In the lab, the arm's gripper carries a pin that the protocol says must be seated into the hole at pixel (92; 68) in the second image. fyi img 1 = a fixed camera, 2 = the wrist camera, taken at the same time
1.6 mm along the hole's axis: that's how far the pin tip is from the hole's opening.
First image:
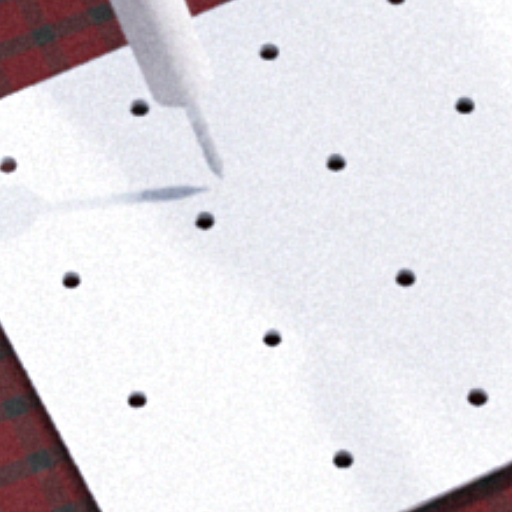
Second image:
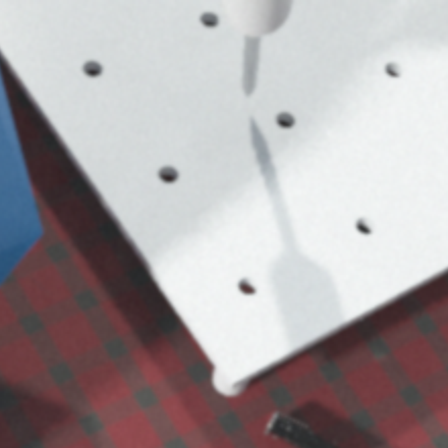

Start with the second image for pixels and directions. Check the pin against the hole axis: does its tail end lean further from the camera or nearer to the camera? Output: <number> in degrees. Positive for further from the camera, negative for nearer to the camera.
-16
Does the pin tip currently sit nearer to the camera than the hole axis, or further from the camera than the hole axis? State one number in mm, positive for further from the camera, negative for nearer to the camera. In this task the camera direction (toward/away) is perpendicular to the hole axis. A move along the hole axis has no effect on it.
-2.5
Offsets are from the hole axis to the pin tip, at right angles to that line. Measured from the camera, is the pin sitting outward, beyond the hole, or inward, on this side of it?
Inward
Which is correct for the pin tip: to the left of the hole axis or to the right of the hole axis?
right
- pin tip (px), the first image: (222, 179)
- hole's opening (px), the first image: (268, 51)
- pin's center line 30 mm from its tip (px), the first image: (162, 36)
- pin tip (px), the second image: (247, 97)
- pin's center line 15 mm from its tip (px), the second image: (253, 30)
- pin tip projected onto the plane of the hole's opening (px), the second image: (246, 106)
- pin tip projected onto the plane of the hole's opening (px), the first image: (222, 185)
